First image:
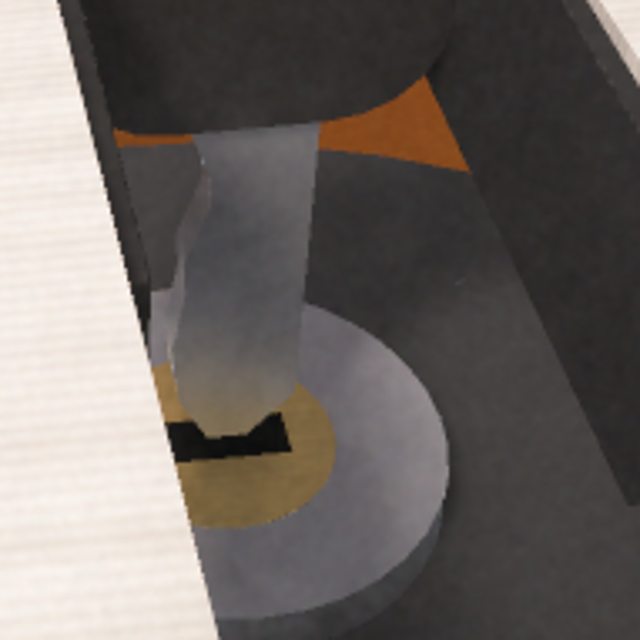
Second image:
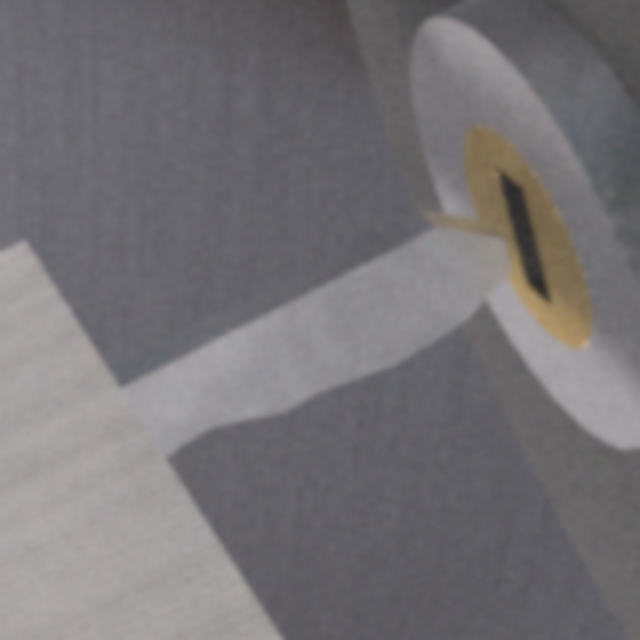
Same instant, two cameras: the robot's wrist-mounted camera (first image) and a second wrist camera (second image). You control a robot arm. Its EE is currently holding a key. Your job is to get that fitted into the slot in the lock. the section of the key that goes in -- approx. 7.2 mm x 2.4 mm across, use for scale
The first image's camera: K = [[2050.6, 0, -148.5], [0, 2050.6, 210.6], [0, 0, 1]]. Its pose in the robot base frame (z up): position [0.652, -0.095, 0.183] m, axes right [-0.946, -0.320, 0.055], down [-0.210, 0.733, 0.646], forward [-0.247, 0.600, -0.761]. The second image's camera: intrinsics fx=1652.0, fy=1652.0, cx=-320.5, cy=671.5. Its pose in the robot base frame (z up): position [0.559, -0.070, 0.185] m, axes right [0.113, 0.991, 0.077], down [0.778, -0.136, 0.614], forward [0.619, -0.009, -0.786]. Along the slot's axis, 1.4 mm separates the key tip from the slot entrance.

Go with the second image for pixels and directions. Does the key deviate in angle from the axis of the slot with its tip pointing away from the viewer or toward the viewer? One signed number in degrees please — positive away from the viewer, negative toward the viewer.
0.3
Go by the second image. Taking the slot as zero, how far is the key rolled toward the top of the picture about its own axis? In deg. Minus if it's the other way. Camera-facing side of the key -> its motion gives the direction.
0.0
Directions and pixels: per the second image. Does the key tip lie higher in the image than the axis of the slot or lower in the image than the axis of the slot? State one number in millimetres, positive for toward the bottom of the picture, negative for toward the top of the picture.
-0.3
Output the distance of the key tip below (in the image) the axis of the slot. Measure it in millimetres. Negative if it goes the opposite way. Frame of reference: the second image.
-0.3
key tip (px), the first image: (222, 420)
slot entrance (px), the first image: (216, 438)
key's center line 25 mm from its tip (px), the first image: (244, 64)
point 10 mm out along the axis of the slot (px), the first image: (223, 311)
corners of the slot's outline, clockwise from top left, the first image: (142, 425), (280, 412), (292, 452), (151, 465)
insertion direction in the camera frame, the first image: [0.08, 0.76, 0.65]
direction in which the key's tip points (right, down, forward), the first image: [0.07, 0.75, 0.65]
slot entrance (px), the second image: (525, 237)
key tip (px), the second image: (498, 245)
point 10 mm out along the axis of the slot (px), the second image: (345, 327)
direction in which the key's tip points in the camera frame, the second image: [0.87, -0.43, -0.25]
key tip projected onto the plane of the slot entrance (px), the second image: (523, 232)
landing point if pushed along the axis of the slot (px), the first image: (221, 437)
